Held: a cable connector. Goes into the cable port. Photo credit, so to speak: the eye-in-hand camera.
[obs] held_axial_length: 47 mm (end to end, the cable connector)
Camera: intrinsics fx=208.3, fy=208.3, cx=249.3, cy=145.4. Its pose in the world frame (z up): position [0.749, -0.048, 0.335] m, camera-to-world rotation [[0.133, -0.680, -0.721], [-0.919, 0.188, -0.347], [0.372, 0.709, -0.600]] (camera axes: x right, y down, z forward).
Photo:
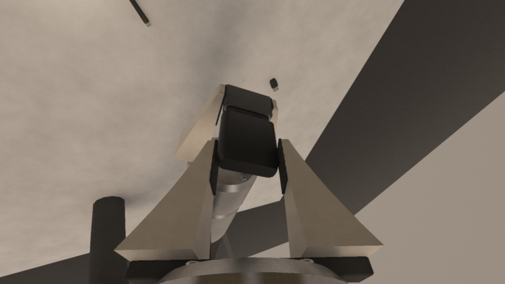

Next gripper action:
It's lined up and straight, so slide it straight in.
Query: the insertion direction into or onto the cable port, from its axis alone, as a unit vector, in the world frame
[0.00, -0.36, -0.93]
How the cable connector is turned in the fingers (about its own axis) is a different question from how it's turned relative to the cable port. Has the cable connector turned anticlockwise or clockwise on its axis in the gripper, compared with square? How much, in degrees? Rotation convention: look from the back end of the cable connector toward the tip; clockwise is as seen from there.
20° clockwise
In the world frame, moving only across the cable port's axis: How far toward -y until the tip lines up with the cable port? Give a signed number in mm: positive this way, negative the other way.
0.0
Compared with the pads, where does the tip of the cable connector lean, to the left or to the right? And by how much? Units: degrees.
0°
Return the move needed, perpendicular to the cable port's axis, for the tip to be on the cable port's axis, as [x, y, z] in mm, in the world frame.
[0.1, 0.0, 0.0]
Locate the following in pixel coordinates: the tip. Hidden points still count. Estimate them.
[247, 114]
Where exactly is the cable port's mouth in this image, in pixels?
[247, 113]
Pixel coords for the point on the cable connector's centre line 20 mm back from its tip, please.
[248, 134]
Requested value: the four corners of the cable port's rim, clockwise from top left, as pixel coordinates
[227, 104], [270, 116], [266, 122], [225, 111]
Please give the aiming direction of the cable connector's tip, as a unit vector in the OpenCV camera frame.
[-0.02, -0.73, 0.69]
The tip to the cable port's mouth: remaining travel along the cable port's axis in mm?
0.2 mm
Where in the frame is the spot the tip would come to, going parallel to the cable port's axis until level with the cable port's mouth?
[247, 113]
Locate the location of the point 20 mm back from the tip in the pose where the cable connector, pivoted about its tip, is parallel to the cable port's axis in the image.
[247, 134]
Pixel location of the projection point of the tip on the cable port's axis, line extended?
[247, 114]
